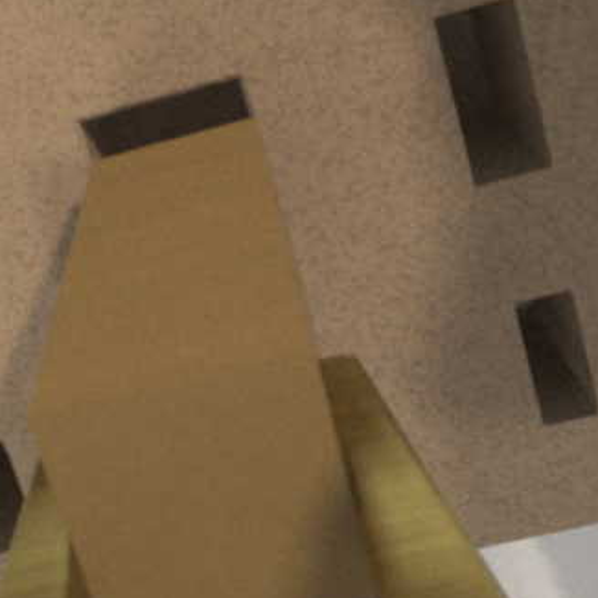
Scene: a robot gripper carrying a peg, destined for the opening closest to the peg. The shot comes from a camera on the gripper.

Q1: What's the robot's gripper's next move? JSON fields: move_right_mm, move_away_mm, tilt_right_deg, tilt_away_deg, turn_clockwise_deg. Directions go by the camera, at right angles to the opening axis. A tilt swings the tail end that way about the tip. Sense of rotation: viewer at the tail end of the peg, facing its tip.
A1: {"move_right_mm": -2.8, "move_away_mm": -3.3, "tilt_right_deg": 0, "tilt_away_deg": 0, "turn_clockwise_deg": 0}
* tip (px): (197, 215)
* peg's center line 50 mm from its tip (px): (201, 366)
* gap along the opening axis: 1.04 cm
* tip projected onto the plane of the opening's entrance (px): (196, 193)
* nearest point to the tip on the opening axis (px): (181, 198)
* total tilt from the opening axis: 0°
